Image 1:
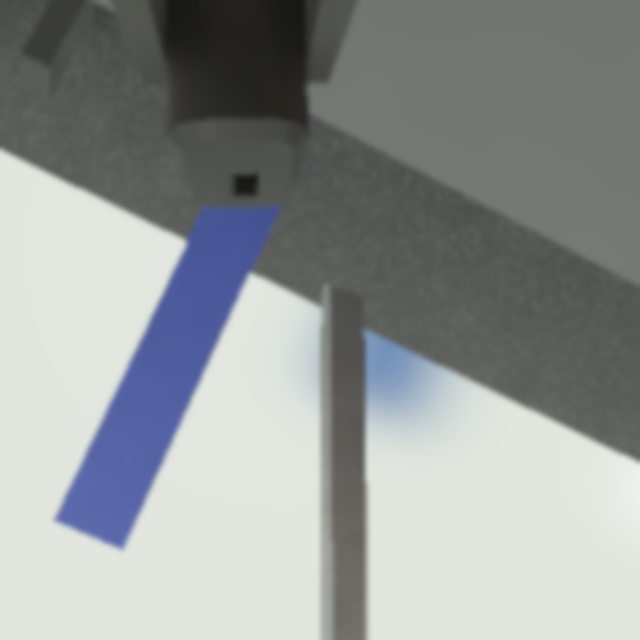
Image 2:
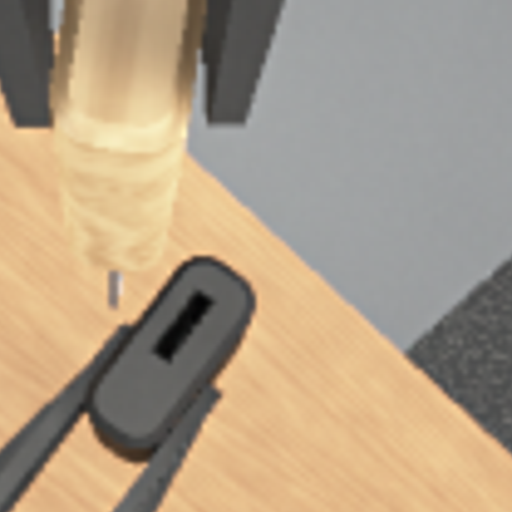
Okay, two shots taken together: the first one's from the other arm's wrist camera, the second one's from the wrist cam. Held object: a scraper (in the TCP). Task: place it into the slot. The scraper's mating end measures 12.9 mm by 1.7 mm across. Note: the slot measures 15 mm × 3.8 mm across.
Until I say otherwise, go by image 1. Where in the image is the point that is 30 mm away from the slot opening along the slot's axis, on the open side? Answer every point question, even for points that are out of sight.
(250, 393)

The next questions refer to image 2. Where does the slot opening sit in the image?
(182, 325)

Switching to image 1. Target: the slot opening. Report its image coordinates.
(245, 187)

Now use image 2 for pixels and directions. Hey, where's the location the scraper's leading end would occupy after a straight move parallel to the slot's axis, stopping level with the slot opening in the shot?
(119, 296)

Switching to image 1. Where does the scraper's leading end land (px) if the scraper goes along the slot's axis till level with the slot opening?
(339, 181)

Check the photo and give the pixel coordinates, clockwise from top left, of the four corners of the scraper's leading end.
(323, 285), (328, 284), (362, 296), (357, 296)

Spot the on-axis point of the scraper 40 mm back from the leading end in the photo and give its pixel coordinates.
(344, 586)

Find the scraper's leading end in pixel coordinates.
(343, 290)

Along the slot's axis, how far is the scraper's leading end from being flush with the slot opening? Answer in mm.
16 mm

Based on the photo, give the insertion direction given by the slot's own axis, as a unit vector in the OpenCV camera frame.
[-0.03, -0.98, 0.18]

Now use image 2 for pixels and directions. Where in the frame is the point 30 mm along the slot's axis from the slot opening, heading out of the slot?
(188, 292)

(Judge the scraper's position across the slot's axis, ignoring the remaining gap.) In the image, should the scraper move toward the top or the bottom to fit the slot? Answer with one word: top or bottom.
bottom

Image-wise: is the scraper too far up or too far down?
Too far up

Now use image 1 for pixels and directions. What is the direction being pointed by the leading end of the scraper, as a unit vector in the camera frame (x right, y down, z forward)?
[0.01, -0.98, 0.19]

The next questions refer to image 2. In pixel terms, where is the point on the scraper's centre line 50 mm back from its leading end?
(121, 210)

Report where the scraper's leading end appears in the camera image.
(118, 277)

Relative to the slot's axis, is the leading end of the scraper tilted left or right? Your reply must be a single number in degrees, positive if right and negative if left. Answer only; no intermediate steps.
-1

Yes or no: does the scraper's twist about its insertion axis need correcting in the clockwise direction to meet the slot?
Yes

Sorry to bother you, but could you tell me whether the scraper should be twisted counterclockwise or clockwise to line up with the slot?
Clockwise

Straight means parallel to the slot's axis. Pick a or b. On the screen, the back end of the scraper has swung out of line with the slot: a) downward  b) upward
a

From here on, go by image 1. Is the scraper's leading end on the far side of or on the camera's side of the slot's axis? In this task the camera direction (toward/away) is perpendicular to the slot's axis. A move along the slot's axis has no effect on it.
Camera's side

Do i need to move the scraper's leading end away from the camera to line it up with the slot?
Yes
